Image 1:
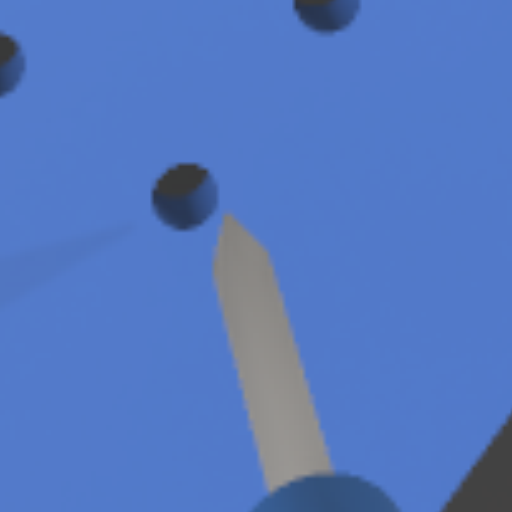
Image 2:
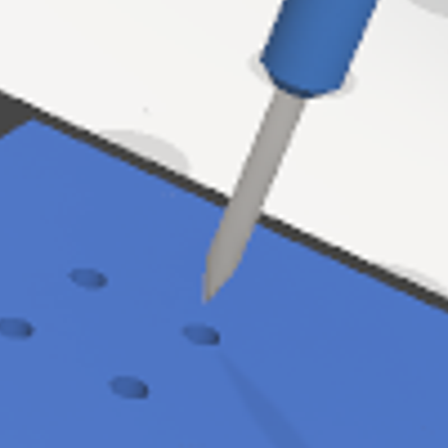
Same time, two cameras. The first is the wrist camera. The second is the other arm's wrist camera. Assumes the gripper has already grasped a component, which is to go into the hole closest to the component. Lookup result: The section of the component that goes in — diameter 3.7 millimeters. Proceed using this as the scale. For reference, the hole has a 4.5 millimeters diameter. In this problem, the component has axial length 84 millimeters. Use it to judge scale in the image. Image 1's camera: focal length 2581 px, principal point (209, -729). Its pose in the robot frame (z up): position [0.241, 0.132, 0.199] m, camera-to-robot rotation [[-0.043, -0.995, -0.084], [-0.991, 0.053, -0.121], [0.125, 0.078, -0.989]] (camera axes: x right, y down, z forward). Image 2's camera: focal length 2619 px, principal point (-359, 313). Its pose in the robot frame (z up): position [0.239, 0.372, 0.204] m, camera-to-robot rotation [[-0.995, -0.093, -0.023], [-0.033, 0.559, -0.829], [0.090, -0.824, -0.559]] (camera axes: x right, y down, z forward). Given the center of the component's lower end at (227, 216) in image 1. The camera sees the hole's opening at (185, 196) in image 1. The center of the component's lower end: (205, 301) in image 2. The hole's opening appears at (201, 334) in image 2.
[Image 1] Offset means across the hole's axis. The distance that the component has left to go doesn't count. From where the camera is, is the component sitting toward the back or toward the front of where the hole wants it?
back
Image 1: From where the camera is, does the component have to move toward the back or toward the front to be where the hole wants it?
front
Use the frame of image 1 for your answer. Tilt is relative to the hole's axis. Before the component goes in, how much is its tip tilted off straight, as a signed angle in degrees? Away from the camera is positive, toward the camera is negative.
-8°
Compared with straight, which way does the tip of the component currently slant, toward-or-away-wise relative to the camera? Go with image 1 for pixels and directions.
Toward the camera
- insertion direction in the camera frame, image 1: [-0.12, -0.08, 0.99]
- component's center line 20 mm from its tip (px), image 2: (265, 157)
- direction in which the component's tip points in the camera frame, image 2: [-0.22, 0.82, 0.53]
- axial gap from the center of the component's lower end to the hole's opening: 3 mm
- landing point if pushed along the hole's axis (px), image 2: (199, 323)
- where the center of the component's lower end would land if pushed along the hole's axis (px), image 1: (221, 195)
